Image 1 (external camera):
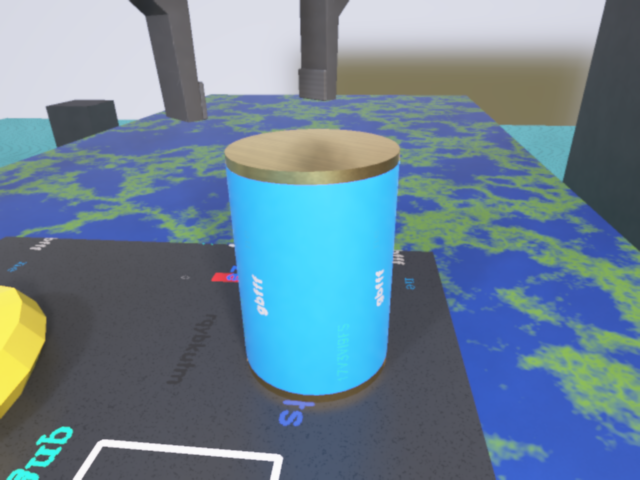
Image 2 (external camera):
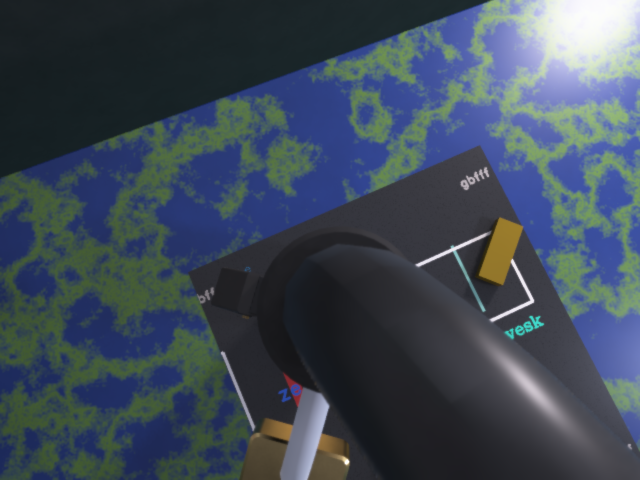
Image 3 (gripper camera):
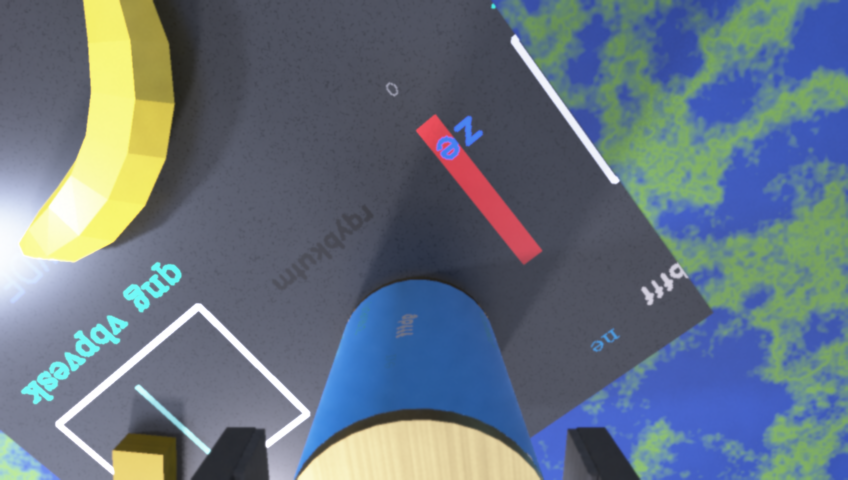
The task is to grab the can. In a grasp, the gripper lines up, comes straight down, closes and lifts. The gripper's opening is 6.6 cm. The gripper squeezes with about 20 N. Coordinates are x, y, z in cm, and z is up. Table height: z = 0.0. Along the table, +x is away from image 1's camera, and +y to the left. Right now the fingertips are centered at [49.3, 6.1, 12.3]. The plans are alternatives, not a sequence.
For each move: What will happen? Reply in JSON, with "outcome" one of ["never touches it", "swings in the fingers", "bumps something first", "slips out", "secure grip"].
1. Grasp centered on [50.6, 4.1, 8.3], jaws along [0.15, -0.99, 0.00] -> {"outcome": "slips out"}
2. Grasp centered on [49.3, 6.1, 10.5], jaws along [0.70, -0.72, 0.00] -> {"outcome": "slips out"}
